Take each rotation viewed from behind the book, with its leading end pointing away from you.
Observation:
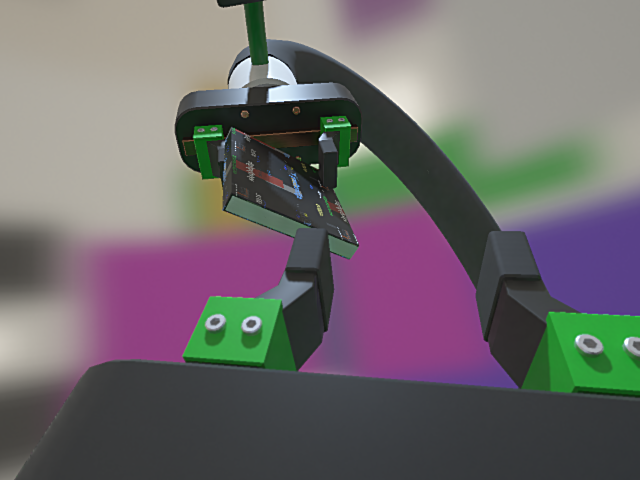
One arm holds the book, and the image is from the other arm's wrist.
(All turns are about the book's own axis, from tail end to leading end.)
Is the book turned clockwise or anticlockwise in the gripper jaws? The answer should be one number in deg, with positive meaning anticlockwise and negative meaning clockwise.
31.6
